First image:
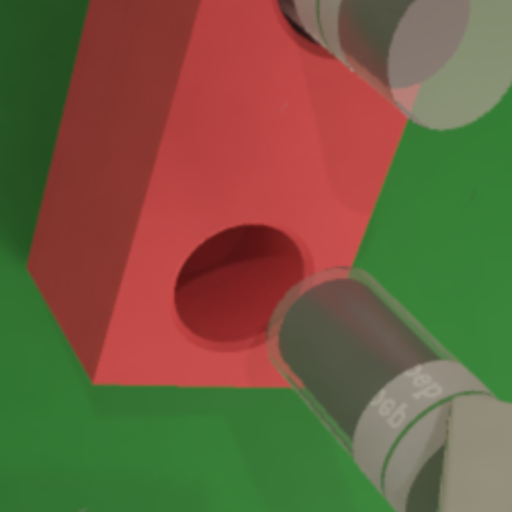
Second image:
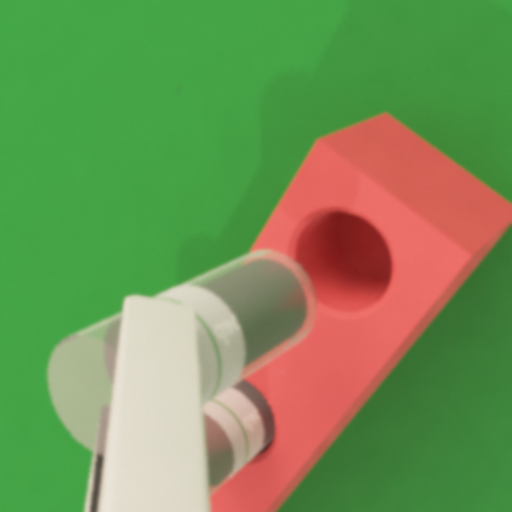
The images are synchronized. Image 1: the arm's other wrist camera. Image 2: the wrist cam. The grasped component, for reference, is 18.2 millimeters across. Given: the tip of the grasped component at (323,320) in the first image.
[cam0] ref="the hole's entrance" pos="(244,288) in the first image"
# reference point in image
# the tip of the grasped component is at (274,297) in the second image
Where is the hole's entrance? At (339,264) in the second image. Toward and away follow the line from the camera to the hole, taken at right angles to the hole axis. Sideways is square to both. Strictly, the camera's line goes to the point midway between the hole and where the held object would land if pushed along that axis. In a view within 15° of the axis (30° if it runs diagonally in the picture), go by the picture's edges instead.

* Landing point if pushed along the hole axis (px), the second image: (314,271)
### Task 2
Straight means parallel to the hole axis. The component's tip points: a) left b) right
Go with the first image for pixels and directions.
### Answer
a
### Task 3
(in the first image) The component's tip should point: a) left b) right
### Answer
b
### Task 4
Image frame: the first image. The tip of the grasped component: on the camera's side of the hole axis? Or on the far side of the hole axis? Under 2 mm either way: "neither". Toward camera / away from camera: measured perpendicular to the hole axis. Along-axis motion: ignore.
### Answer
neither
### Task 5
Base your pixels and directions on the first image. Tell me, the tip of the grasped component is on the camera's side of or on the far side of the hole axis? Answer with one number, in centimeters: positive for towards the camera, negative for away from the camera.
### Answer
0.05
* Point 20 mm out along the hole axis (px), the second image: (290,297)
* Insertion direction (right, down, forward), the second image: [0.55, -0.32, 0.77]
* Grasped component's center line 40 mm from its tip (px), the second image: (132,376)
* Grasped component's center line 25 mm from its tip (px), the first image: (421,426)
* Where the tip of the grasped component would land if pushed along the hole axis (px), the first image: (274,262)
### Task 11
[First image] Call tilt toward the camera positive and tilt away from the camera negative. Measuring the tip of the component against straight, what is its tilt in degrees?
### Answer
+2°
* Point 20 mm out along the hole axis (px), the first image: (304,364)
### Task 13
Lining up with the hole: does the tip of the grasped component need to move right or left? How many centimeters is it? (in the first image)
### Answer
Left, 0.58 cm
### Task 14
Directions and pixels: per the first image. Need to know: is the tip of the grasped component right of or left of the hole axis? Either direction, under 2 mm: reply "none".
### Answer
Right
